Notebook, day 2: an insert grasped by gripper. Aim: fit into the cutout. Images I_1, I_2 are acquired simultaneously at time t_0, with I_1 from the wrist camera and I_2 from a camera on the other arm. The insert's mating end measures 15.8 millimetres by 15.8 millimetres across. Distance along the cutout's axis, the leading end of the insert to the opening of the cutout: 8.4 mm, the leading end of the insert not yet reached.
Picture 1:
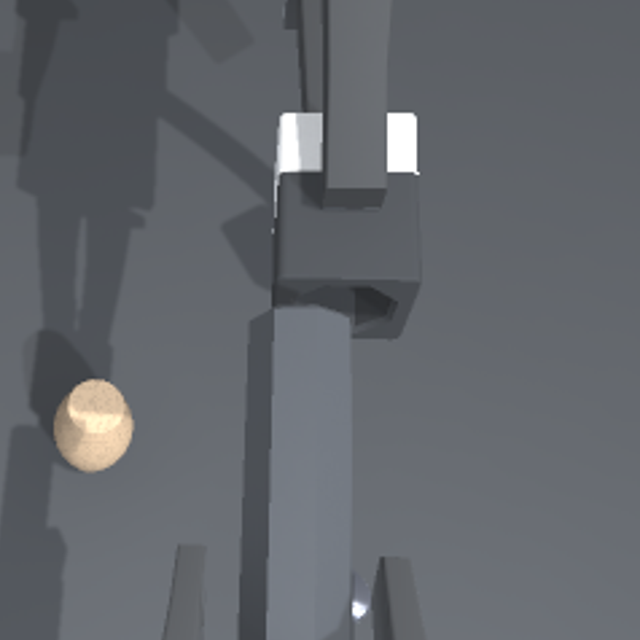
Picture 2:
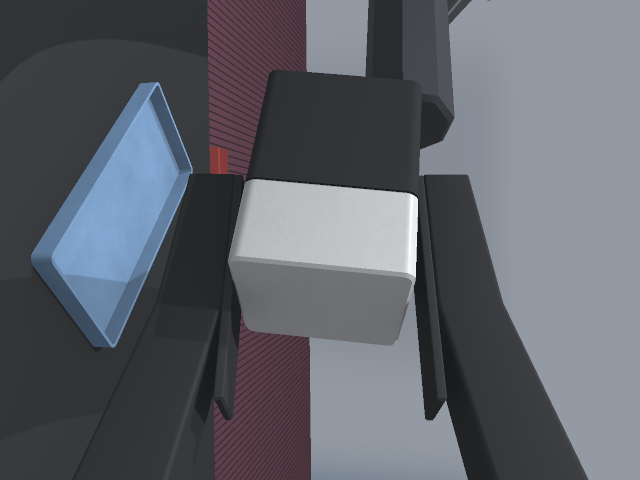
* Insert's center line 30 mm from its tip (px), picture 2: [407, 20]

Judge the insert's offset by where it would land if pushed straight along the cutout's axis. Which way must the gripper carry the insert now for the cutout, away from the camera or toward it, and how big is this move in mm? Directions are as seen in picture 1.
Away from the camera, 12.4 mm.

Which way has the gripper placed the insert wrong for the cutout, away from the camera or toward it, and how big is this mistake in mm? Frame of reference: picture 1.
Toward the camera, 12.4 mm.
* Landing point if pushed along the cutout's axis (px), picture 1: [300, 277]
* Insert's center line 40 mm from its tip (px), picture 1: [296, 571]
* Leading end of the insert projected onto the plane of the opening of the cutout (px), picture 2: [406, 161]
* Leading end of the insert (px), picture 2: [408, 126]
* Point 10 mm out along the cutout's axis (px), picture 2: [347, 84]
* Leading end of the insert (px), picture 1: [300, 322]
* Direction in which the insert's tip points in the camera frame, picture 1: [0.08, -0.93, 0.35]
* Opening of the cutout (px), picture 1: [341, 310]
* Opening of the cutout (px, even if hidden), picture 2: [342, 126]

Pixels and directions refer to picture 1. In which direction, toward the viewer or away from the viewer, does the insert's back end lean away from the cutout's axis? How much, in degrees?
Away, 2 deg

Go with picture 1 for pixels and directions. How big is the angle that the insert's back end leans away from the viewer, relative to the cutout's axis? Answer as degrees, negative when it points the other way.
2

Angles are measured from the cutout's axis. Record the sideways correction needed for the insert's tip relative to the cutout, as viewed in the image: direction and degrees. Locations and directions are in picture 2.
Left, 2°

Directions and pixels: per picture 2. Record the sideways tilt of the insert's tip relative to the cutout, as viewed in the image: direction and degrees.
Right, 2°
